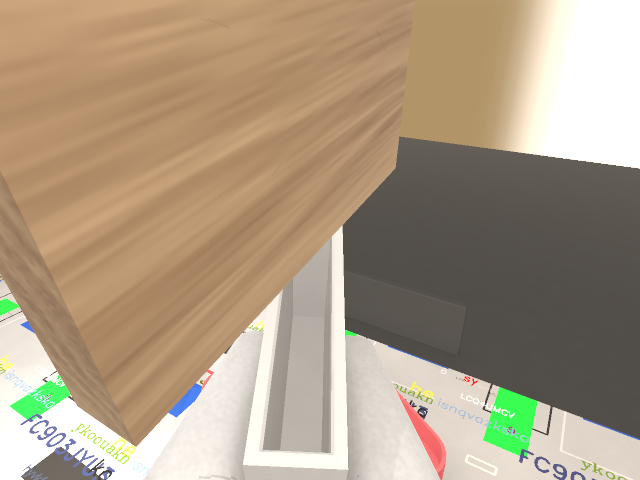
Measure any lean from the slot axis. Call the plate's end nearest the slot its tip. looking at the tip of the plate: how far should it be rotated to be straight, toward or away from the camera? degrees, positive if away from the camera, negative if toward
+3°
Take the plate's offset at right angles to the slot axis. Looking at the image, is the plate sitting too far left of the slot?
Yes
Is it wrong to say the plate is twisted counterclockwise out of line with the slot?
Yes
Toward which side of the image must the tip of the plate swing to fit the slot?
Left
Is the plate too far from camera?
No
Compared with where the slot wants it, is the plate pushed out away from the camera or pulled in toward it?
Pulled in
